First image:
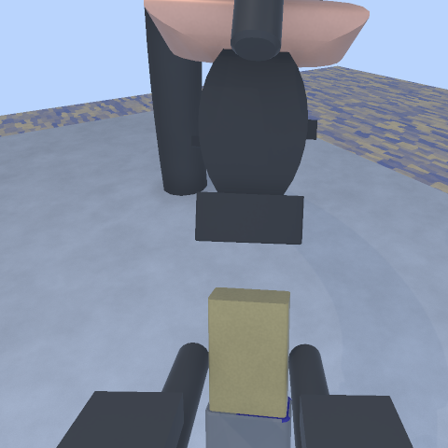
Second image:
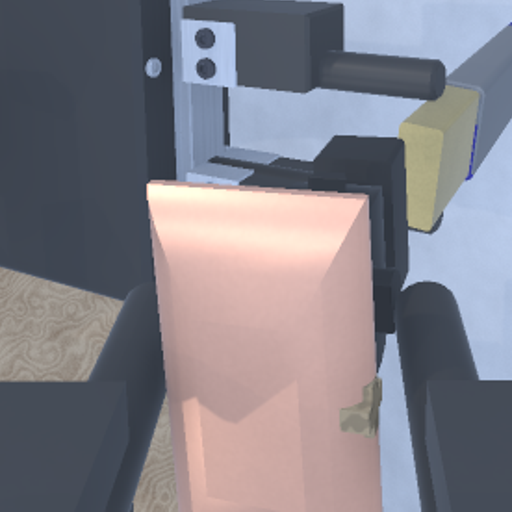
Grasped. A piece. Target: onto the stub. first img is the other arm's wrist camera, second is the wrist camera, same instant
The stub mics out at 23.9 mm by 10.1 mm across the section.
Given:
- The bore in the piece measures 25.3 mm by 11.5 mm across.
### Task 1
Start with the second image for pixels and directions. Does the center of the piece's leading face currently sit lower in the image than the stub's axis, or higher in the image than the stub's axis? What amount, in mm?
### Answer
higher, 0.2 mm
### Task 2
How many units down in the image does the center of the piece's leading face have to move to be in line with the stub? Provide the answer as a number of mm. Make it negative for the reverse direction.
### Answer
+0.2
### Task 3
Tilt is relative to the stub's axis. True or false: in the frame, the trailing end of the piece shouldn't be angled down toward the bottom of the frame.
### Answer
True
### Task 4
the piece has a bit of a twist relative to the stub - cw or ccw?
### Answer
ccw
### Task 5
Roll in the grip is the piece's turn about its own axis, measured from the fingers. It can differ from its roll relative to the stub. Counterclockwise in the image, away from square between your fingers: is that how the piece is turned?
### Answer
Yes
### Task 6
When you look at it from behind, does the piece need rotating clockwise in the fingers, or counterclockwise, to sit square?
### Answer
clockwise
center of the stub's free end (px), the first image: (250, 295)
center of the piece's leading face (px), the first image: (248, 239)
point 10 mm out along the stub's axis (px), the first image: (250, 263)
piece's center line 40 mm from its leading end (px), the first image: (254, 97)
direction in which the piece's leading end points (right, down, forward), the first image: [-0.04, 1.00, 0.04]
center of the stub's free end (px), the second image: (415, 176)
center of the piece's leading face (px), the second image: (371, 203)
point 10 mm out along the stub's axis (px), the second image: (401, 192)
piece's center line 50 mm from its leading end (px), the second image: (287, 350)
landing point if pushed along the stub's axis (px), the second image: (399, 173)
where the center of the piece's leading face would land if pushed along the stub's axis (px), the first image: (248, 300)
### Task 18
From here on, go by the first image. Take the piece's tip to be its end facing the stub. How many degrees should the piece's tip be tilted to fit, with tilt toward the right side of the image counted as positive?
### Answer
2°
